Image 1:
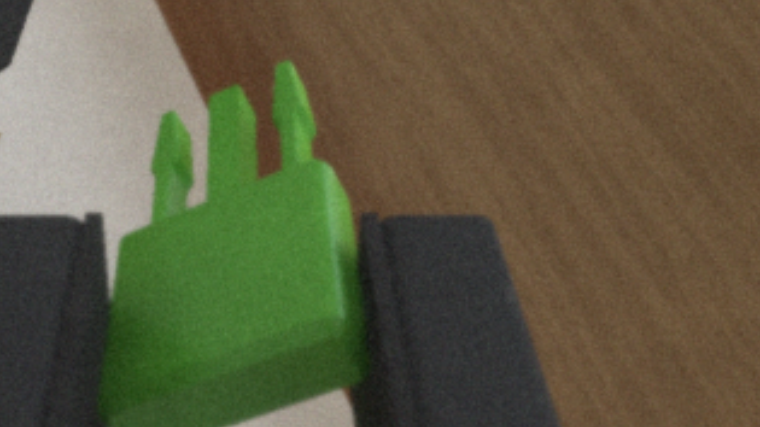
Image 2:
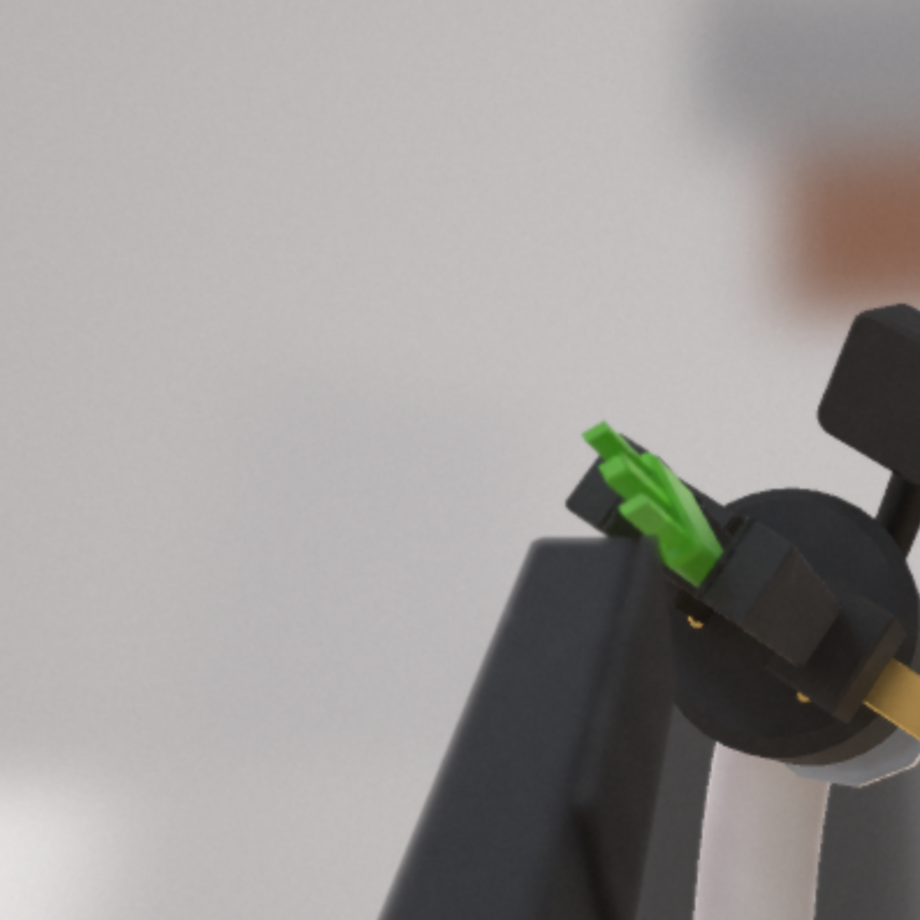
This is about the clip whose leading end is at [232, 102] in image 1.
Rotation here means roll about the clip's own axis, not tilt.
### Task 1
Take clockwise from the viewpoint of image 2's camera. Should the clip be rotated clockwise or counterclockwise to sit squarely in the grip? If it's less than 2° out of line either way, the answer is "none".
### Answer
Counterclockwise
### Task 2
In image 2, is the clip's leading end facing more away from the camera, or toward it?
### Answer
Toward
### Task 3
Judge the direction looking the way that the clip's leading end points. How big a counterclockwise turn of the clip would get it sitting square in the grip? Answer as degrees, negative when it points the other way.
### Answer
-26.4
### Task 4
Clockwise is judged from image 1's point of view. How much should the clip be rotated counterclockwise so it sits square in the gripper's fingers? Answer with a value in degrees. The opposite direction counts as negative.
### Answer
-26.4
